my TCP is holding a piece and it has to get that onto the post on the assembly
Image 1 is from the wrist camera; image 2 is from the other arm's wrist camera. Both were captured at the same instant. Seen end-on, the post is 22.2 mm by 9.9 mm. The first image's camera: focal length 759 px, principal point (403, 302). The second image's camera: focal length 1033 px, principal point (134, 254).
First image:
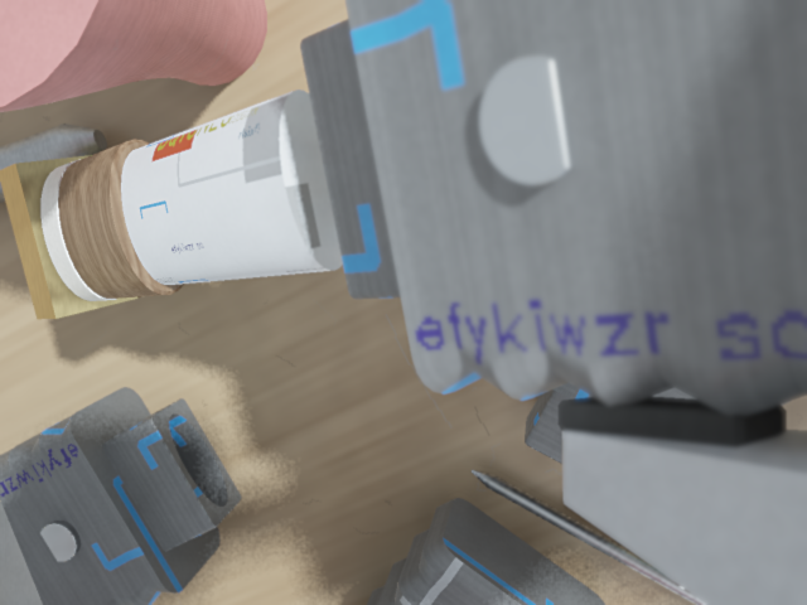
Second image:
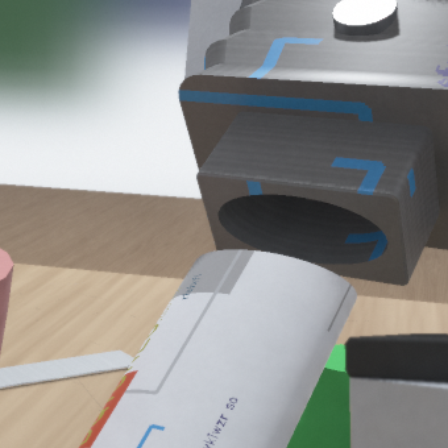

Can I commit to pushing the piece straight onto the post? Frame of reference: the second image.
Yes. It's lined up and straight, so push it straight on.
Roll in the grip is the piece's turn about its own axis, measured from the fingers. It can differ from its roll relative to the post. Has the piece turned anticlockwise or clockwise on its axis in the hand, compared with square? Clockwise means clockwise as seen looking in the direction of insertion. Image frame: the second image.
anticlockwise
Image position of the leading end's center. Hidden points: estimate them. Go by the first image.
(375, 165)
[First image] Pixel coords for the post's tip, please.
(317, 181)
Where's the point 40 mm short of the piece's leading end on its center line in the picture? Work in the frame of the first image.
(736, 85)
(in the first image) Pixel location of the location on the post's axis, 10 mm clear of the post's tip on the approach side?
(372, 168)
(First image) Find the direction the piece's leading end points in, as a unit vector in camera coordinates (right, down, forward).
[-0.71, 0.02, 0.71]
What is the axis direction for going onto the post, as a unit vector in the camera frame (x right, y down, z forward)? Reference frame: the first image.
[-0.71, 0.03, 0.71]
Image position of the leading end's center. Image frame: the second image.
(299, 229)
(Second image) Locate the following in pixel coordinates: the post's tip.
(272, 280)
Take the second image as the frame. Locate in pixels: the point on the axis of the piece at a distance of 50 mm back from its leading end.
(414, 25)
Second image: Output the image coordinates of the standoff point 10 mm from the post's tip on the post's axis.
(301, 228)
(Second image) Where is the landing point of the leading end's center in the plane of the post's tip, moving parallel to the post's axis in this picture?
(270, 282)
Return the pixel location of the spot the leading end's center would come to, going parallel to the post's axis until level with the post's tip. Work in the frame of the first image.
(318, 177)
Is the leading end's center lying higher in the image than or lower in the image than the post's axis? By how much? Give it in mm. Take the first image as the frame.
higher, 0.4 mm
